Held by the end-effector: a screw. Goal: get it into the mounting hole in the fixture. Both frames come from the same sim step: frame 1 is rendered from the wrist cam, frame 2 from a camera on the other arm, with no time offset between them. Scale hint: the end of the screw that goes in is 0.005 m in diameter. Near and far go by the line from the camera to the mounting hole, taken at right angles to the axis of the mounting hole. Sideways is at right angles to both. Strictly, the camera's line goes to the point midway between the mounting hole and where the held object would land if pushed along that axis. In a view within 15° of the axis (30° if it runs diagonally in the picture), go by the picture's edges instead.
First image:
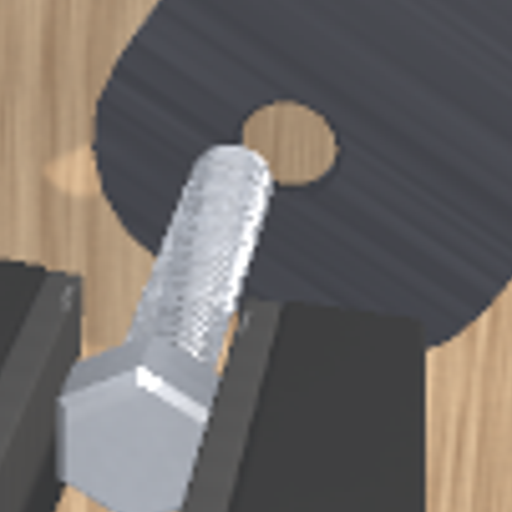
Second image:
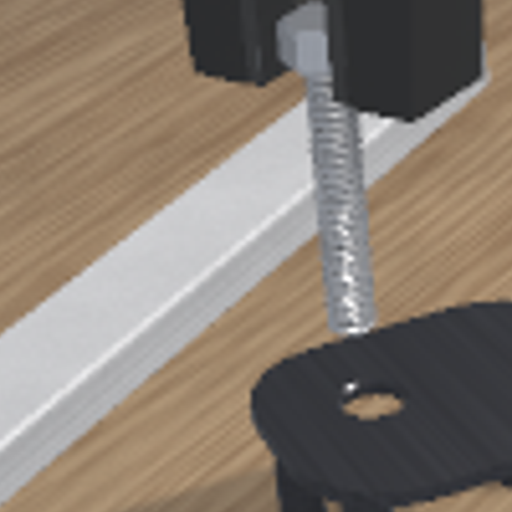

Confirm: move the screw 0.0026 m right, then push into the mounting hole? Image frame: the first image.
Yes. It's already straight, so go ahead.
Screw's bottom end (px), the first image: (232, 180)
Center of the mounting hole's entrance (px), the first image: (286, 150)
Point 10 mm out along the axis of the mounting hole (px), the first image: (265, 215)
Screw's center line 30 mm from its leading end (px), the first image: (144, 427)
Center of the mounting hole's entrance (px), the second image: (372, 397)
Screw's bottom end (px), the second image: (351, 324)
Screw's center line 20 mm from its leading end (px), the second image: (335, 140)
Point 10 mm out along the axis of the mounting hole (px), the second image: (365, 310)
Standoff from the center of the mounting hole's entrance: 0.0073 m
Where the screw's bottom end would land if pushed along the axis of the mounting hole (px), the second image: (357, 387)
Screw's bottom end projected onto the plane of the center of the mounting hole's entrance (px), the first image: (249, 134)
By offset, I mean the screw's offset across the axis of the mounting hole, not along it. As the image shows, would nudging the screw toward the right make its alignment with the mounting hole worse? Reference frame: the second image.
No
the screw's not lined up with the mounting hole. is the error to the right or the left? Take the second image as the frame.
to the left
